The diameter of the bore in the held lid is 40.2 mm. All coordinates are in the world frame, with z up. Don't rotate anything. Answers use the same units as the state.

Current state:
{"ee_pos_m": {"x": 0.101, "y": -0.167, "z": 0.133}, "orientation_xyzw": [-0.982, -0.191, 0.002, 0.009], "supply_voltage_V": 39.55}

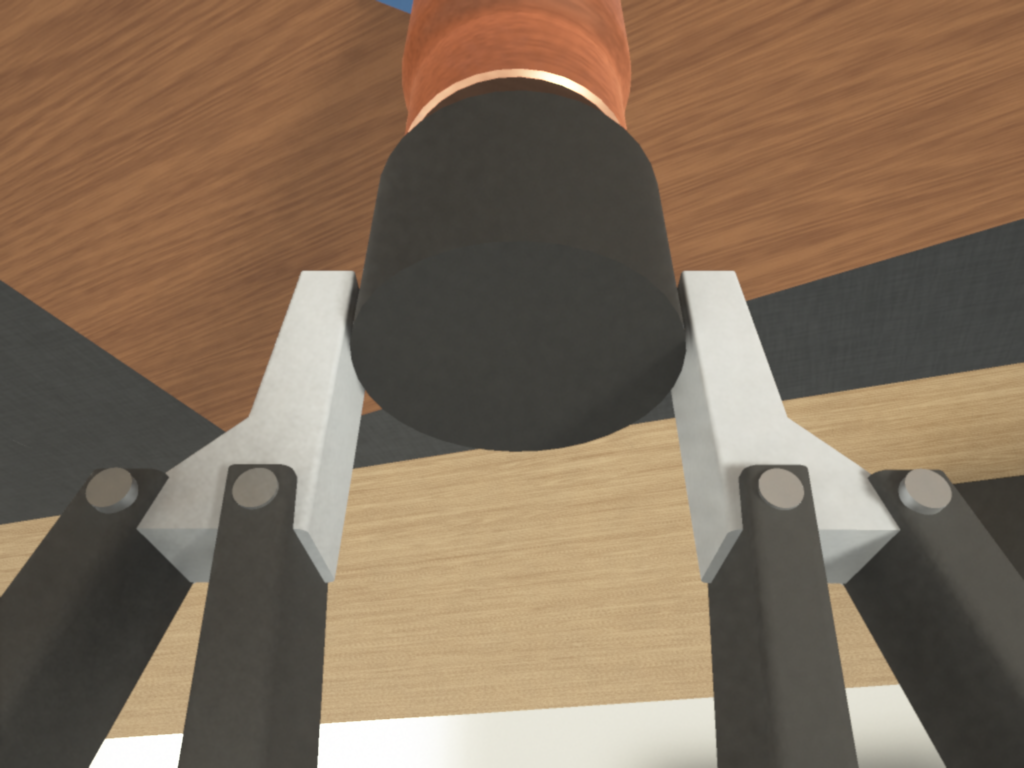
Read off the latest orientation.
[-0.982, -0.191, 0.002, 0.009]
